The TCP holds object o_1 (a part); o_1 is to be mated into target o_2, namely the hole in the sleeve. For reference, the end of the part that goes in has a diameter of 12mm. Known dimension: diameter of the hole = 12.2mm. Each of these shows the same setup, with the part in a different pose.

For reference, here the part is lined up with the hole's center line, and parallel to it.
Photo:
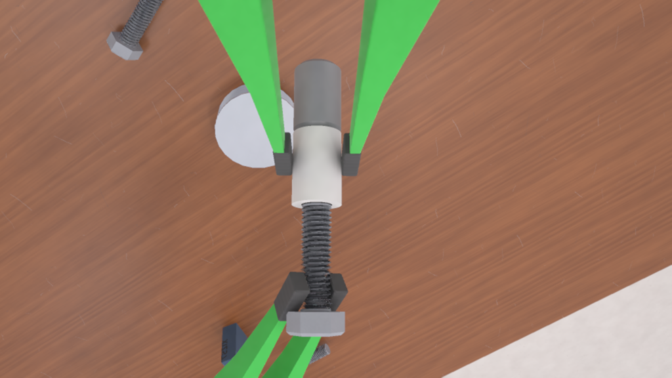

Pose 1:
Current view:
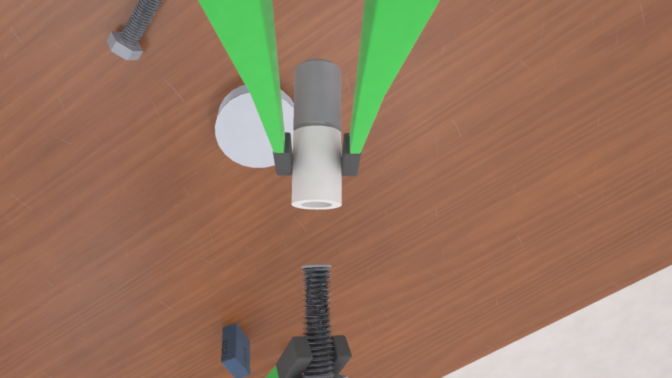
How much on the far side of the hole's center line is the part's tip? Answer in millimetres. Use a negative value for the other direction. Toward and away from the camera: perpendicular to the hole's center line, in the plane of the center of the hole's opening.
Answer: 2.5
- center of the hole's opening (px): (316, 204)
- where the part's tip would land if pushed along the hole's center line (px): (317, 206)
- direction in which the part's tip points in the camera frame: [-0.02, -0.97, 0.23]

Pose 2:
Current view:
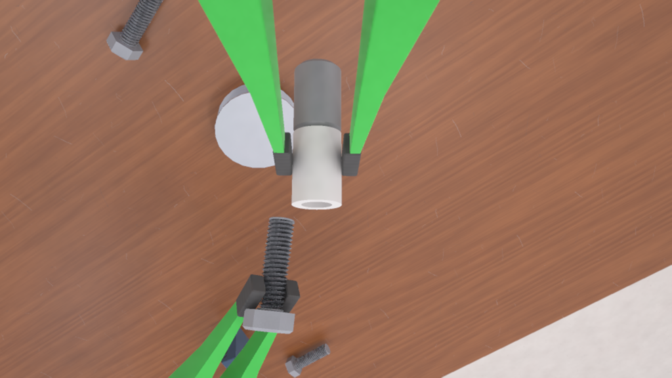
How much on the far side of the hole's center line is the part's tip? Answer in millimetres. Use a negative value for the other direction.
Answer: 31.6
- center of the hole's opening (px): (316, 204)
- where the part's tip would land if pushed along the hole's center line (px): (282, 218)
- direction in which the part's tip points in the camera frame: [0.10, -0.96, 0.28]

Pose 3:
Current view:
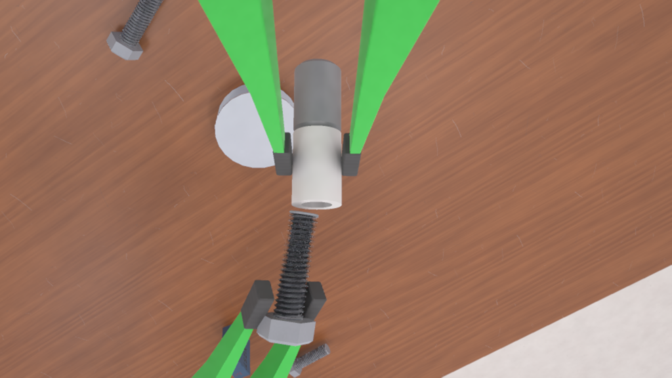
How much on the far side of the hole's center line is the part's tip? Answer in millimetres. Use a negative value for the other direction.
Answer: 0.5
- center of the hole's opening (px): (316, 204)
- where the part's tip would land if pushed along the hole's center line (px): (304, 204)
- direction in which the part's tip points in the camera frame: [0.15, -0.98, 0.12]

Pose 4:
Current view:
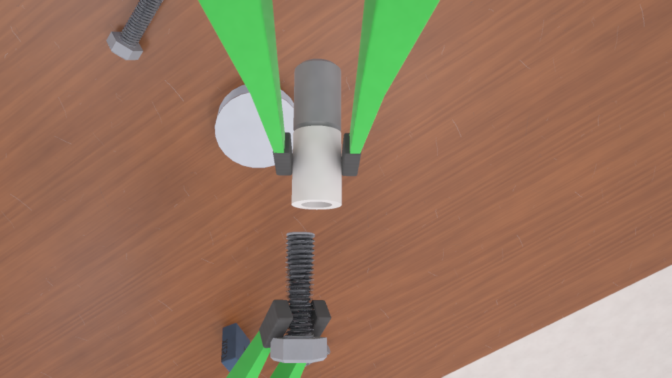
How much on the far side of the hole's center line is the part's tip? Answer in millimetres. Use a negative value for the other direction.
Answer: 10.0
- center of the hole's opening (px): (316, 204)
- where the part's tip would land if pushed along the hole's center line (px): (300, 209)
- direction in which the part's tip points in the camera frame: [0.00, -0.97, 0.24]

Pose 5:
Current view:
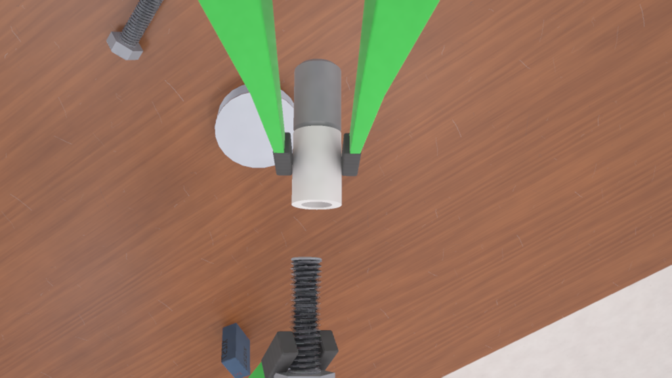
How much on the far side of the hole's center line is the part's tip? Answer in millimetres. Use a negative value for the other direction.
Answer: -3.2
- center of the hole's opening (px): (316, 204)
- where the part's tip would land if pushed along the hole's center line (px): (307, 203)
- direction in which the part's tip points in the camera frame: [0.01, -0.97, 0.24]

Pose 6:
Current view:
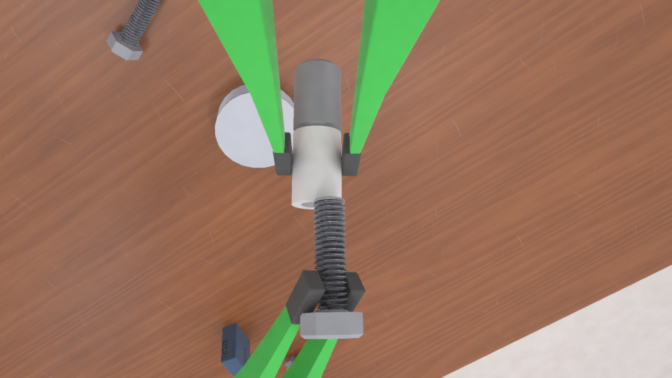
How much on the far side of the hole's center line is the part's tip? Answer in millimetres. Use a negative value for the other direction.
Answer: -11.1
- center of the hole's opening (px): (316, 204)
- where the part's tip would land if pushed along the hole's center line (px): (329, 199)
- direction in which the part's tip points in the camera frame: [-0.02, -0.96, 0.28]

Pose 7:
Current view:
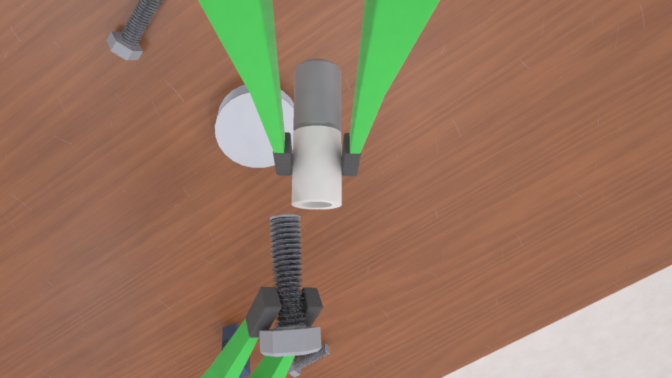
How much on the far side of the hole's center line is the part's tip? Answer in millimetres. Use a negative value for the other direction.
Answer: -6.4
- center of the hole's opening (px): (316, 204)
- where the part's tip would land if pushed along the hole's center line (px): (285, 201)
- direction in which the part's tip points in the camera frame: [-0.06, -0.97, 0.23]
